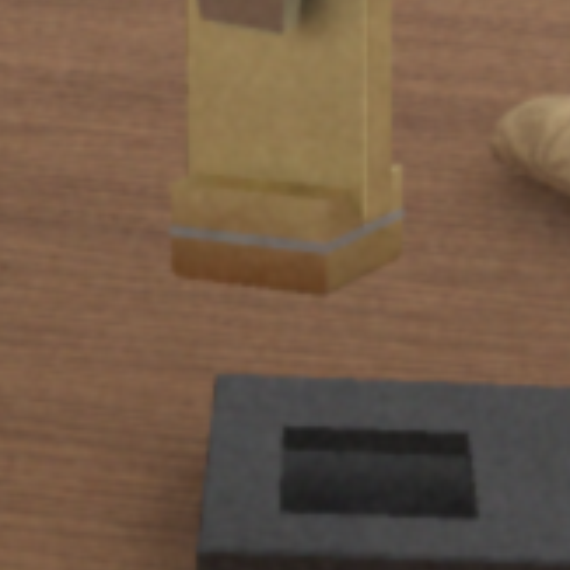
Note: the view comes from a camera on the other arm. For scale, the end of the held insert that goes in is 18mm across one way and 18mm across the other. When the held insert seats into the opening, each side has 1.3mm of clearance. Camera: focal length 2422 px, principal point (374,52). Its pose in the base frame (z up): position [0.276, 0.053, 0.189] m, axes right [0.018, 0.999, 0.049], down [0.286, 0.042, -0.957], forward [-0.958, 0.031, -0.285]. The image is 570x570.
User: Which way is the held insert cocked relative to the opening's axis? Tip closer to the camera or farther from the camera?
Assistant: closer
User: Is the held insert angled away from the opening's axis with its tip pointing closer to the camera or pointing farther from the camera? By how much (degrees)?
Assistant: closer, 7.5°
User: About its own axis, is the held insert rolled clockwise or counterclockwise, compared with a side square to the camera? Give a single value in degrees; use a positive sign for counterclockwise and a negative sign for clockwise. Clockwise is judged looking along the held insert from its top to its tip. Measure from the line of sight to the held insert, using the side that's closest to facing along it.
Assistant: -27.7
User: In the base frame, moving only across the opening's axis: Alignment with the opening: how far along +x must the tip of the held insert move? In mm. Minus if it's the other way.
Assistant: 4
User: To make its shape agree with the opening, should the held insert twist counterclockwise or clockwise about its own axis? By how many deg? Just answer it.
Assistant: counterclockwise, 26.9°
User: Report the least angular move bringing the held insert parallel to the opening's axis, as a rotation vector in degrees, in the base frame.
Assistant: [-3, 8, 0]
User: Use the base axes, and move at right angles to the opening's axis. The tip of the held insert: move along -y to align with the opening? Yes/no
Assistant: no
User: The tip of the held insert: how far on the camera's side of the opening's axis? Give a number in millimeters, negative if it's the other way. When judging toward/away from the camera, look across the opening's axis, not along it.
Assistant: -4
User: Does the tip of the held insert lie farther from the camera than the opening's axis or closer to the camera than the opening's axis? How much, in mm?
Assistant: farther, 4 mm
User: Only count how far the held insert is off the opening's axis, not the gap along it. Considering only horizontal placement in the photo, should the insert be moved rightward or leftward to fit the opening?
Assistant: It should be moved rightward.
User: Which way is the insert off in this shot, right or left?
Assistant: It's off to the left.
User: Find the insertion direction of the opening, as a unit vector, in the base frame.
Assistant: [0.00, 0.00, -1.00]
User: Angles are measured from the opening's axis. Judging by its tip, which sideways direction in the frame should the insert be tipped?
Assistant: Left
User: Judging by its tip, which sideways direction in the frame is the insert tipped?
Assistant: Right
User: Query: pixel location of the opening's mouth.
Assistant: (377,471)
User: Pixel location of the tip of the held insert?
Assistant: (288,268)
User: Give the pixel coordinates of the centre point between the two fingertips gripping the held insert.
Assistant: (288,11)
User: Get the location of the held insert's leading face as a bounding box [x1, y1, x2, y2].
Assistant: [177, 242, 397, 296]
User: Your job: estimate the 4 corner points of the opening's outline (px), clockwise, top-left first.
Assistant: (282,425), (468,432), (479,519), (279,512)
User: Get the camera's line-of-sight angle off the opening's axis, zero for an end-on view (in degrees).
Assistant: 63.7°
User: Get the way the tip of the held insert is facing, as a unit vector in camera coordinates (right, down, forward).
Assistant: [0.00, 0.99, 0.16]
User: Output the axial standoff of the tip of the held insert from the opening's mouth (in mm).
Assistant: 21 mm
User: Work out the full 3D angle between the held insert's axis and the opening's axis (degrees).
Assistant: 8.0°
